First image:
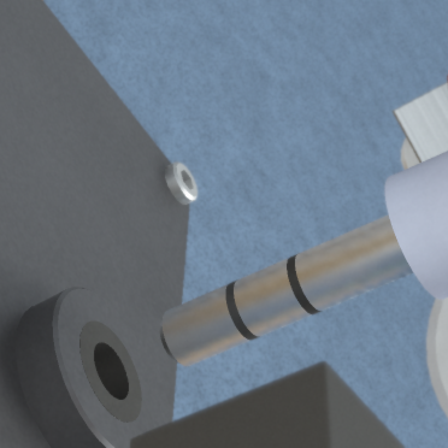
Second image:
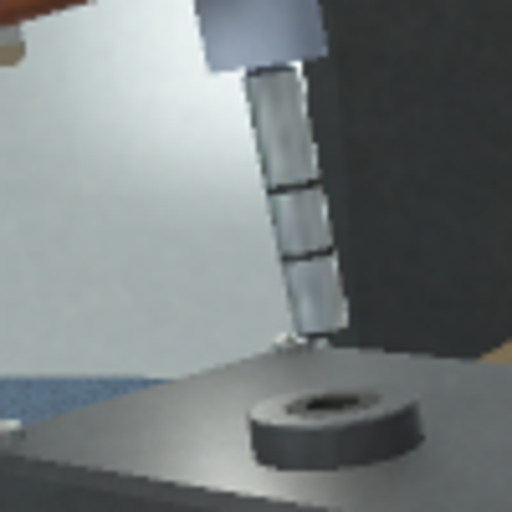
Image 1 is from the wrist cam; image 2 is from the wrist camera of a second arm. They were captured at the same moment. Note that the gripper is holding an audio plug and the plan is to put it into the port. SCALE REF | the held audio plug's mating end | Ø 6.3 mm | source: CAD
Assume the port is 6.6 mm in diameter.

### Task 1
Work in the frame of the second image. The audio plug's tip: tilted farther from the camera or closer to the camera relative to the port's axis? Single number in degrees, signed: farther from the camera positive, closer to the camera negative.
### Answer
-3

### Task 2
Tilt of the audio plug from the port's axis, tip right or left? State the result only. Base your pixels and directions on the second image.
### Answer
Right

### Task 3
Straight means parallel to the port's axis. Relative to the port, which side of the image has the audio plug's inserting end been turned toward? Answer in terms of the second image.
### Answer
Right

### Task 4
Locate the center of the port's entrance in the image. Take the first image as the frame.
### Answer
(111, 371)

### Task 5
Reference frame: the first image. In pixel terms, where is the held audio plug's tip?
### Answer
(171, 340)

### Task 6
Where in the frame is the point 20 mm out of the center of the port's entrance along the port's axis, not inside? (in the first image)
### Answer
(265, 294)

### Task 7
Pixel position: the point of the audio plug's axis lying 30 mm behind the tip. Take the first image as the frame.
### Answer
(416, 236)

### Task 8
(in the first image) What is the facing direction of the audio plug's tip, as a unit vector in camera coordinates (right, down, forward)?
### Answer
[-0.84, 0.43, 0.32]

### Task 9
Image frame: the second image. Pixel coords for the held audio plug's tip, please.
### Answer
(323, 336)

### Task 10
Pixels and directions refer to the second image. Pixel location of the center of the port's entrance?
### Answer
(332, 403)

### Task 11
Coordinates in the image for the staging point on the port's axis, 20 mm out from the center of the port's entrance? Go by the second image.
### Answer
(308, 230)

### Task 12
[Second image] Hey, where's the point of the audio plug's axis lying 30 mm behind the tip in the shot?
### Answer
(268, 64)

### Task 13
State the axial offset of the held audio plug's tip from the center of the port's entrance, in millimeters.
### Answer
8 mm

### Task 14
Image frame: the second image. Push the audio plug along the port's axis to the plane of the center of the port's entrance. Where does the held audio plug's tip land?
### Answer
(333, 403)

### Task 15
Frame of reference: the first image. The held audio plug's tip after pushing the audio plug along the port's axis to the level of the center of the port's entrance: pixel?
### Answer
(111, 370)

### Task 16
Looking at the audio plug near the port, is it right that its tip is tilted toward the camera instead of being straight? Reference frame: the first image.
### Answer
No

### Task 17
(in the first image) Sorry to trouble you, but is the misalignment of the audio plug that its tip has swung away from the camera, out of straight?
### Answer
Yes
